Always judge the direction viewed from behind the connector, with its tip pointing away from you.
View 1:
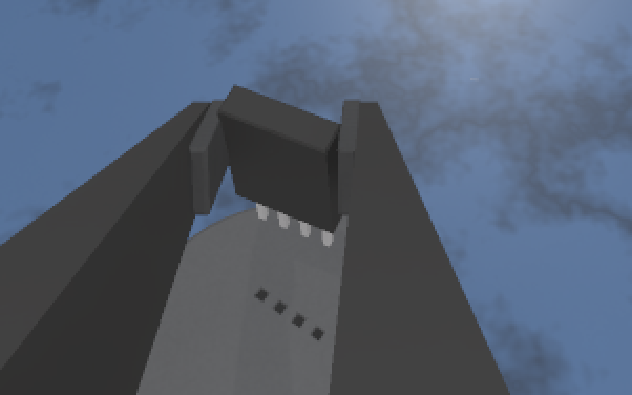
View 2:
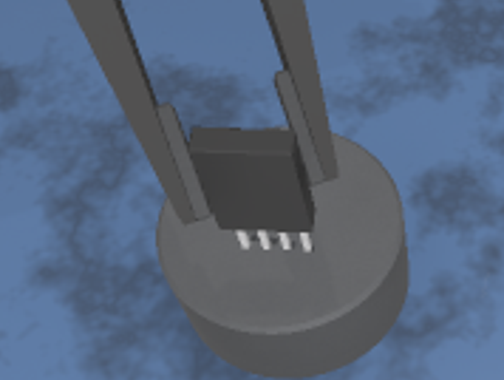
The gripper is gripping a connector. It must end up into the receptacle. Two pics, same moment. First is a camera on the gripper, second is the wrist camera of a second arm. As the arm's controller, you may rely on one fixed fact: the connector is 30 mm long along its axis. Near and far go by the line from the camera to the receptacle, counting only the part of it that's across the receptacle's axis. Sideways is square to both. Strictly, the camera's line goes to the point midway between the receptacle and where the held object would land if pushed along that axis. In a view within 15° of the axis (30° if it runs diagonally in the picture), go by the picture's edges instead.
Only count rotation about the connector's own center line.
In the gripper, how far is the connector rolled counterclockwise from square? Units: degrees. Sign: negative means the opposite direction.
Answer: -23
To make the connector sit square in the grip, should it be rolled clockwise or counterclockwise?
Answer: counterclockwise
